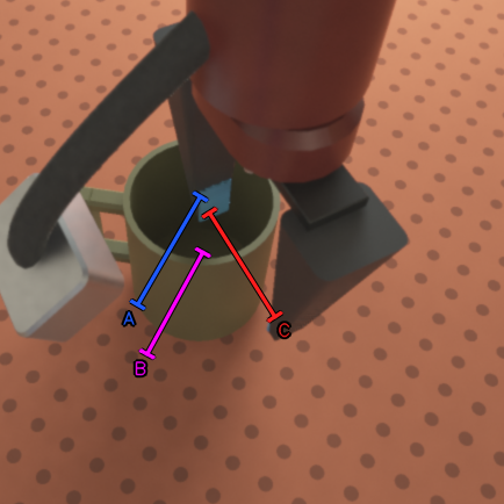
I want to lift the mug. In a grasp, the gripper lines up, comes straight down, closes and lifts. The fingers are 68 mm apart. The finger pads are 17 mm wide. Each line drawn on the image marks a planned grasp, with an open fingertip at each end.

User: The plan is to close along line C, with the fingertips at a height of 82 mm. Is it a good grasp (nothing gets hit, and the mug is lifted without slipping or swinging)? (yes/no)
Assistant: yes
